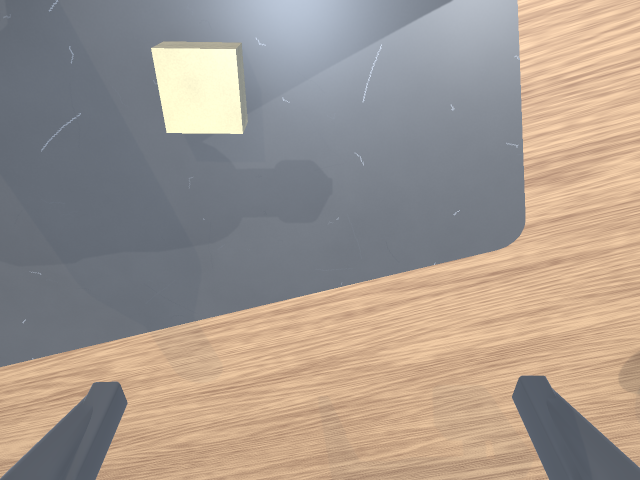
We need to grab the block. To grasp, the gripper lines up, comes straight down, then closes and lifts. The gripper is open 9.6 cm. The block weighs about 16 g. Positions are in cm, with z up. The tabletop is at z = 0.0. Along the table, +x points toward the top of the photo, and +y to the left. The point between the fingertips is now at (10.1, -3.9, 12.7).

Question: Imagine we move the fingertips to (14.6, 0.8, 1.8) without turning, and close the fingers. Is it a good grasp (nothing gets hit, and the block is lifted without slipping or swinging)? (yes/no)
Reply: no

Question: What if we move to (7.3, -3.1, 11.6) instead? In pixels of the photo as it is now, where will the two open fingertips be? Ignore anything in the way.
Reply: (134, 421) and (452, 416)

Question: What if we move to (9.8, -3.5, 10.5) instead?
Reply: (140, 335) and (470, 330)
